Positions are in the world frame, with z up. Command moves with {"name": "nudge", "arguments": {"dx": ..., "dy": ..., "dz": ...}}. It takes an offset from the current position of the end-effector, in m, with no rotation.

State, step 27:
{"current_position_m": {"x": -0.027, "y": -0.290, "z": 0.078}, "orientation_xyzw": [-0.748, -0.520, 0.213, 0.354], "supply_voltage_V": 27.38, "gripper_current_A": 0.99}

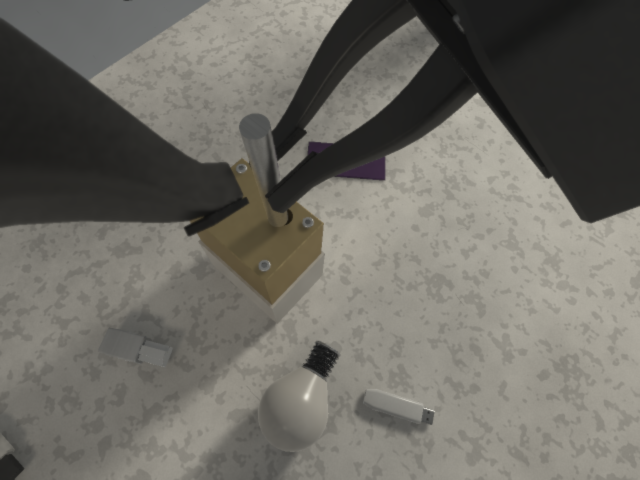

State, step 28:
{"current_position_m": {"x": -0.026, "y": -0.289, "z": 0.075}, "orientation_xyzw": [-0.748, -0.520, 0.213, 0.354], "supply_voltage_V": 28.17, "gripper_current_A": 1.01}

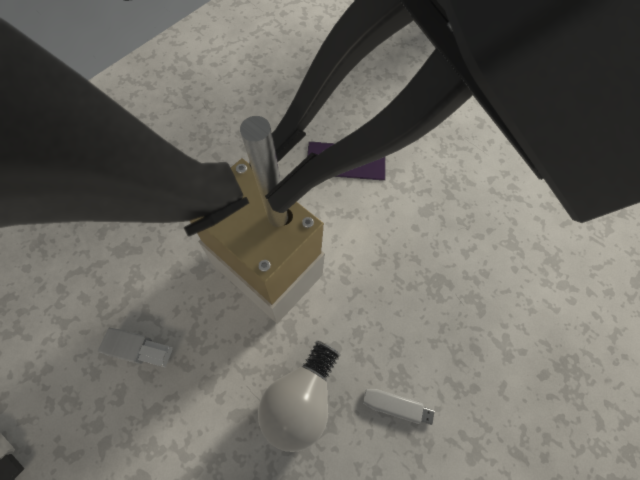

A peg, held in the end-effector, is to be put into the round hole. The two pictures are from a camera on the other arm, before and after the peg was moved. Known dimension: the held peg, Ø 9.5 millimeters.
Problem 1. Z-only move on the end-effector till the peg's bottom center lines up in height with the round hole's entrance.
{"name": "nudge", "arguments": {"dx": 0.000, "dy": 0.000, "dz": -0.001}}
